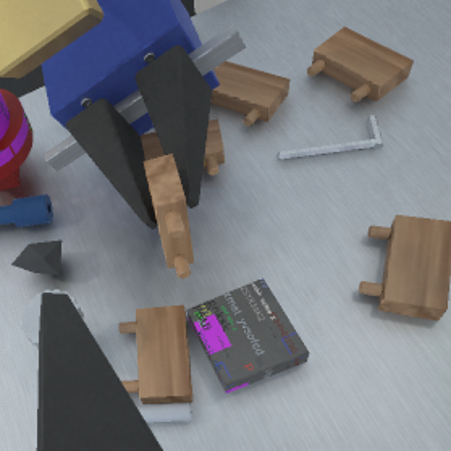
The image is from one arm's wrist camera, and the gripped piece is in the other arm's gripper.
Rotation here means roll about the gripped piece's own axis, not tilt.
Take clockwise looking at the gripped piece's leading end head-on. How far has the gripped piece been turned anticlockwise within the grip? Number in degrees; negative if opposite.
-22
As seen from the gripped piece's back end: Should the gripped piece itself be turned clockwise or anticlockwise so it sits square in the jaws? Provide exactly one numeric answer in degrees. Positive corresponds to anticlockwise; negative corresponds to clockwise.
-22
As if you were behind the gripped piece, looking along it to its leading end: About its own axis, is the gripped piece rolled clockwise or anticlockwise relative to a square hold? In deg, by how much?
22° anticlockwise
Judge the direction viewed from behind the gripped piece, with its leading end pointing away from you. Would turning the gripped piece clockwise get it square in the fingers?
Yes
